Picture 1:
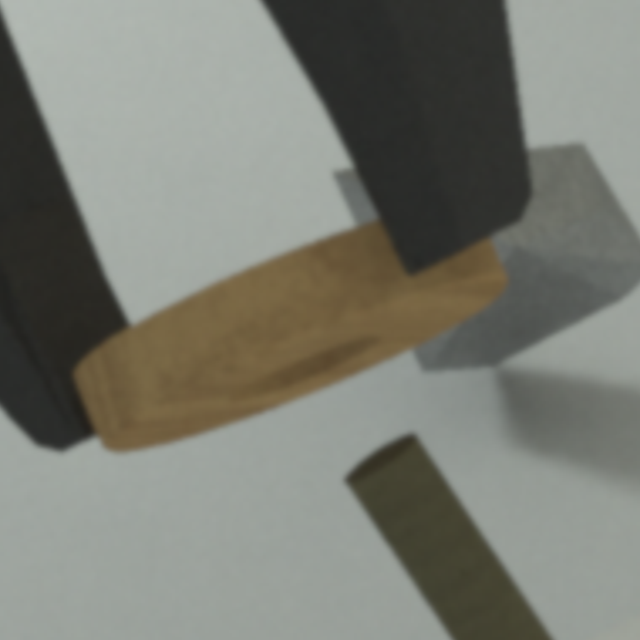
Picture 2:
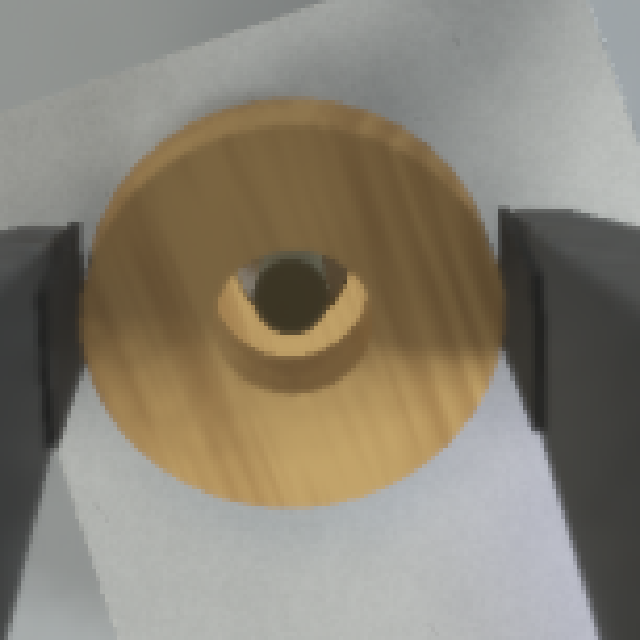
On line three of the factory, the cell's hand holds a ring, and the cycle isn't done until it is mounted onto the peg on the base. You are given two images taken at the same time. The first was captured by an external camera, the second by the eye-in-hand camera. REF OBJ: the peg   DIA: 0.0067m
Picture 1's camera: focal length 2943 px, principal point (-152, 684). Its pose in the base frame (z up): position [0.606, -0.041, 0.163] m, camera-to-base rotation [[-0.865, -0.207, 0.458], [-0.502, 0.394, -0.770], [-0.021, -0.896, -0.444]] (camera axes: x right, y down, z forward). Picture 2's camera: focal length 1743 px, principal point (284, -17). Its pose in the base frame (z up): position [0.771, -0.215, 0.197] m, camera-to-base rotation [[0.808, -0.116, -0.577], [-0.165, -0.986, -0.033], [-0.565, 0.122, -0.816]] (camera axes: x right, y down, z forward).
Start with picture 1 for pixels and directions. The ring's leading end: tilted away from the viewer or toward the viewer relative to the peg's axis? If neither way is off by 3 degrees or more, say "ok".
toward
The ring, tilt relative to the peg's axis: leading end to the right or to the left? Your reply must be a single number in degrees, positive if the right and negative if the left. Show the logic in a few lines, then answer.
Leading end at (304, 369)
10 mm back along its center line: (257, 251)
If it were straight, that would be at (233, 263)
The difference has a component of 26.3 px to the right
At about 13.13 px/mm, that's 26.3 / 13.13 = 2.0 mm
Its back end leans asin(2.0 / 10) = 12° that way, so its leading end points to the left
So: -12
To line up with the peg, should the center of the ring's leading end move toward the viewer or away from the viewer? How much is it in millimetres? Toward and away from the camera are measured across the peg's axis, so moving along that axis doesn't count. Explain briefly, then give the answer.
Leading end at (304, 369), peg at (380, 457)
Gap along the axis ≈ 9.5 mm
Pushed straight on, it lands at (371, 468)
Its miss has a component of 3.6 px toward the viewer
Scale that way ≈ 2.86 px/mm
Offset = 3.6 / 2.86 = 1.3 mm
So: 1.3 mm away
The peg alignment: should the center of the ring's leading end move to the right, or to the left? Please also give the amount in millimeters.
1.0 mm right
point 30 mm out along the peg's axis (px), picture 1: (167, 141)
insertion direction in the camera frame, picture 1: [0.58, 0.80, 0.18]
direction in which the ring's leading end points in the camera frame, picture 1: [0.36, 0.93, -0.09]
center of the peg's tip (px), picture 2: (291, 296)
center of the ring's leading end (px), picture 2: (290, 287)
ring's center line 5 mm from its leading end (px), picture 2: (292, 315)
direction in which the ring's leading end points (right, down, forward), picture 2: [-0.03, -0.28, 0.96]
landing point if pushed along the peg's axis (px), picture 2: (291, 278)
